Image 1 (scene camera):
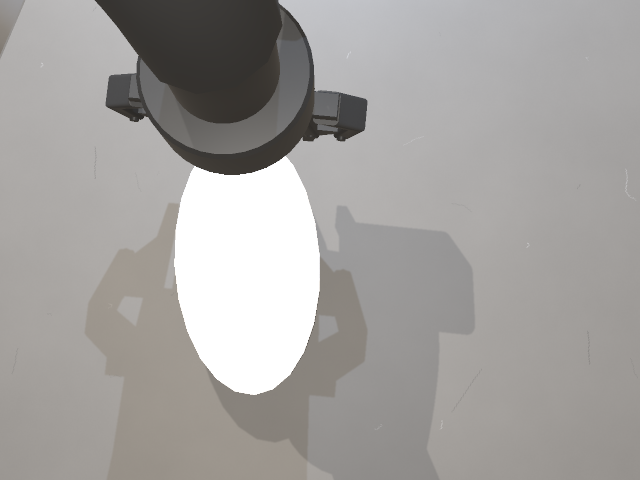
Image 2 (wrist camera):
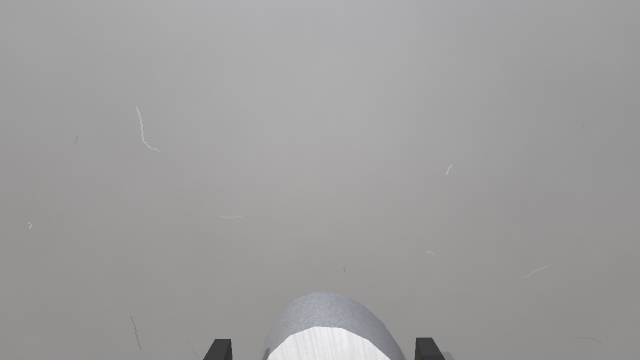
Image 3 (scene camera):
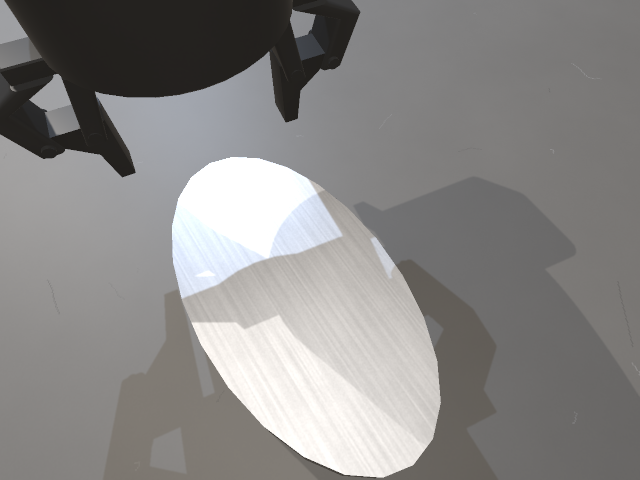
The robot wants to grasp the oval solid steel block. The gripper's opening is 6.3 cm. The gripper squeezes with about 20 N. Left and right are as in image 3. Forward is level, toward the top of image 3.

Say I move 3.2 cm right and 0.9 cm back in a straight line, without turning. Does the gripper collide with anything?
No
